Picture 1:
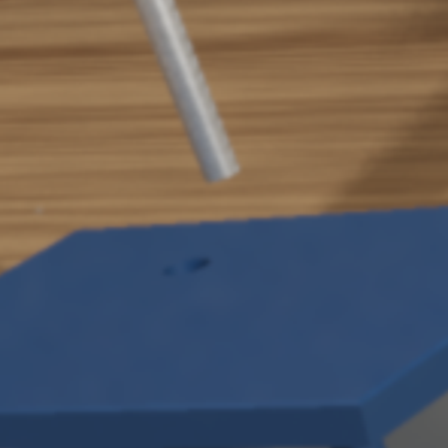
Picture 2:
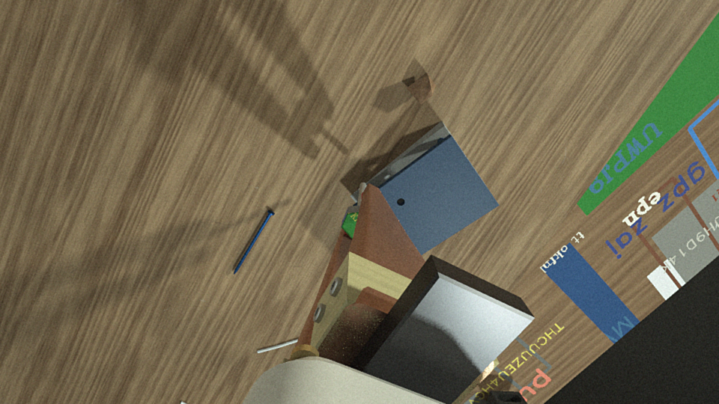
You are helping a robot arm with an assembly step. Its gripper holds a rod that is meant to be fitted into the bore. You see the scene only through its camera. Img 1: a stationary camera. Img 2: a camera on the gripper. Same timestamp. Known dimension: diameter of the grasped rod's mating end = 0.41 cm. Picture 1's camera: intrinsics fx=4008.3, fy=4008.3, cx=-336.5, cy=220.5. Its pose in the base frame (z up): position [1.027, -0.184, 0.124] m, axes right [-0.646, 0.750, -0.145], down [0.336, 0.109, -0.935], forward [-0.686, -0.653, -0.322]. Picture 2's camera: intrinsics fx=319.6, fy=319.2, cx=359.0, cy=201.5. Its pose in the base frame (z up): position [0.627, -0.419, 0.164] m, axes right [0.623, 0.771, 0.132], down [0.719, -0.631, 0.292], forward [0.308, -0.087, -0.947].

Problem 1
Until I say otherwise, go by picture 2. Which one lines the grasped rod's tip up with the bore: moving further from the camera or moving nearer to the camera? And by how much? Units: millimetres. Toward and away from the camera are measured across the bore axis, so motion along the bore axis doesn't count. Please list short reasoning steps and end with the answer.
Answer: Picture 2: tip at (363,185), bore at (400,202)
Picture 1: tip at (222,175), bore at (186,266)
Let g be the gap along the axis, d the offset away from picture 2's camera, and s the offset to the right in picture 2
s ≈ -21.1 mm
In picture 2 it looks -16.2 mm out along the axis: 0.41 g + 0.9 d + 0.12 s = -16.2
In picture 1 it looks 8.8 mm out along the axis: 0.97 g - 0.1 d - 0.23 s = 8.8
Solving: g = 2.4 mm, d = -16.3 mm
Final answer: further, 16.3 mm

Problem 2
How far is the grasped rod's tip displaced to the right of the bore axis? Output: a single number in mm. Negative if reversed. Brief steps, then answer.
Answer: Tip at (363,185), bore at (400,202)
Gap along the axis ≈ 2.4 mm
Pushed straight in, it lands at (363,184)
Its miss has a component of 34.0 px to the left
Scale that way ≈ 1.61 px/mm
Offset = 34.0 / 1.61 = 21.1 mm
Final answer: -21.1
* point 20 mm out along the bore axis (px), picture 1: (139,85)
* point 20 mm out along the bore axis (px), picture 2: (405,215)
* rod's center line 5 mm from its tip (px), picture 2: (362,189)
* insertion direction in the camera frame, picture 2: [0.00, -0.39, 0.92]
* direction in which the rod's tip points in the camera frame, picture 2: [0.06, -0.49, 0.87]
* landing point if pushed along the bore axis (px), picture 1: (227,195)

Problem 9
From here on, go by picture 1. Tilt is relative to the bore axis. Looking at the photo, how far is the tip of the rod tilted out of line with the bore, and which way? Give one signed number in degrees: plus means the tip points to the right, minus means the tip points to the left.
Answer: 7°

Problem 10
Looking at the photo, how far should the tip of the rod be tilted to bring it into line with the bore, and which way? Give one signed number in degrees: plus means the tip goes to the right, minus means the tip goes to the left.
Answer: -7°

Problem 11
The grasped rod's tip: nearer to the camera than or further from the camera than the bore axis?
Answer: further
